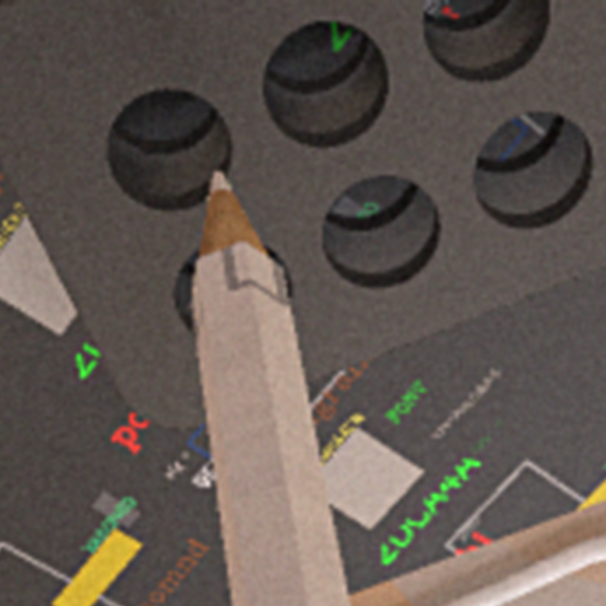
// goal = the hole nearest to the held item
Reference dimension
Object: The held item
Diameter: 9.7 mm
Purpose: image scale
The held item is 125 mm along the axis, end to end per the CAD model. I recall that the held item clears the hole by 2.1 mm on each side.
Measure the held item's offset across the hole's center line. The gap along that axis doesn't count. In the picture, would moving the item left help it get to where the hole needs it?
Yes
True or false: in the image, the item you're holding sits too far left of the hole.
False
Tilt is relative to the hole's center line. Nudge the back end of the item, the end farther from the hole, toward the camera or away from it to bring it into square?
Toward the camera
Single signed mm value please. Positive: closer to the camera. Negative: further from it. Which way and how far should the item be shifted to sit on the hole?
-0.9
